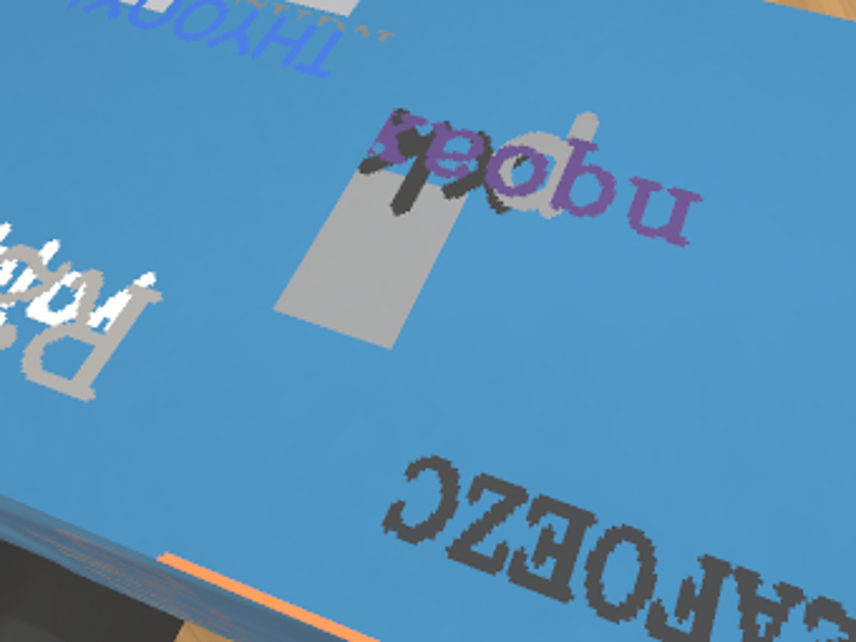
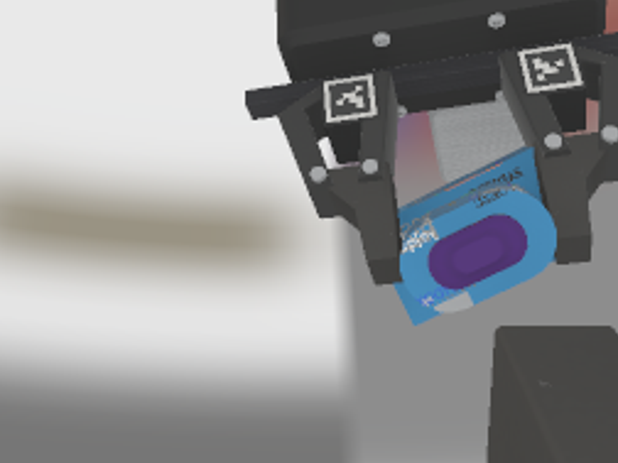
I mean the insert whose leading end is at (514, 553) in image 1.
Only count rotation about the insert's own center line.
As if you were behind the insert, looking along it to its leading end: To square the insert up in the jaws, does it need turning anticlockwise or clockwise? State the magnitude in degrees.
Anticlockwise, 19°
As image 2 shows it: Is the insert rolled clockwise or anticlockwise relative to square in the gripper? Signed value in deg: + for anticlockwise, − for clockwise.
+19
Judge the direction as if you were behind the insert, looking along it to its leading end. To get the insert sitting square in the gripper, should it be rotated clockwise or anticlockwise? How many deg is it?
Anticlockwise, 19°
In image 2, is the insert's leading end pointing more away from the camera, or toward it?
Toward
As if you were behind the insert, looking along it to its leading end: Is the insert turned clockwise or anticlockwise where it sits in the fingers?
Clockwise
